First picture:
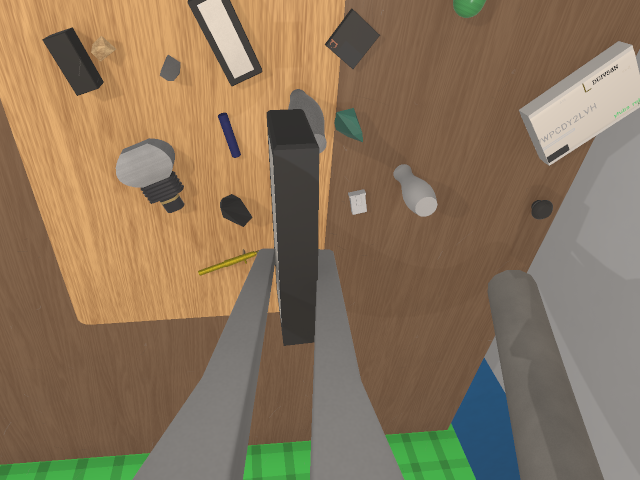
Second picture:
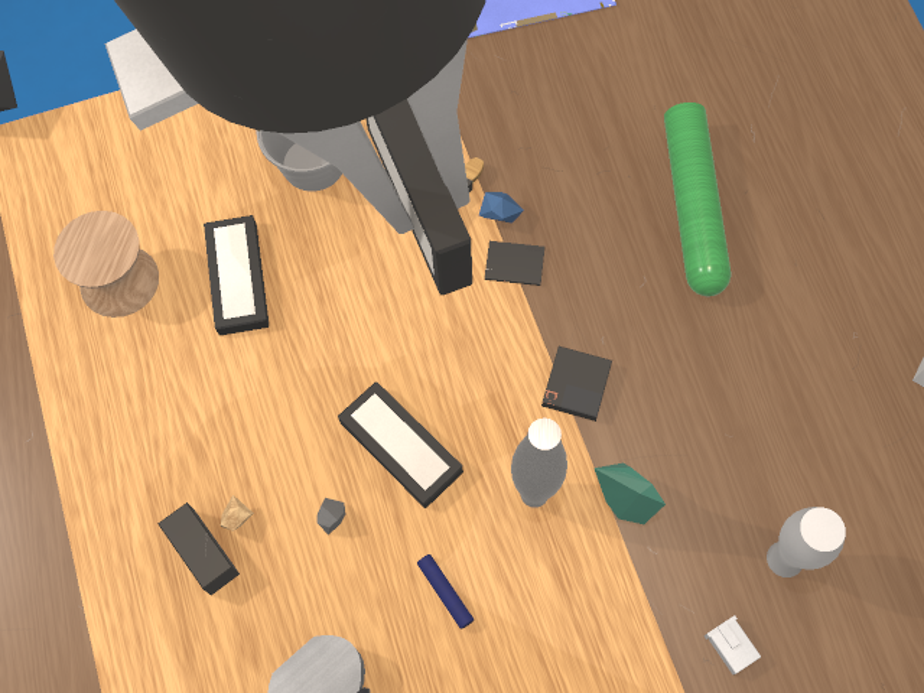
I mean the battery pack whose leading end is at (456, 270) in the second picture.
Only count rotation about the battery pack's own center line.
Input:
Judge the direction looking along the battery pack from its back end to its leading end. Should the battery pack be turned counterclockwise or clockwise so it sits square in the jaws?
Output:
Clockwise

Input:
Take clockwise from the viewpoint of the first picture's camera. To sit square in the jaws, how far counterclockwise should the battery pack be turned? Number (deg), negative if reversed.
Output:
-10

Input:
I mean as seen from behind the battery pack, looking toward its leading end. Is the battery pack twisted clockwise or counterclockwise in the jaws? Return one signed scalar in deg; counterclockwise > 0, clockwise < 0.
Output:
10

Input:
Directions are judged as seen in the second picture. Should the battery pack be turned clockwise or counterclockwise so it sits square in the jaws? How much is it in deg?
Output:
10° counterclockwise
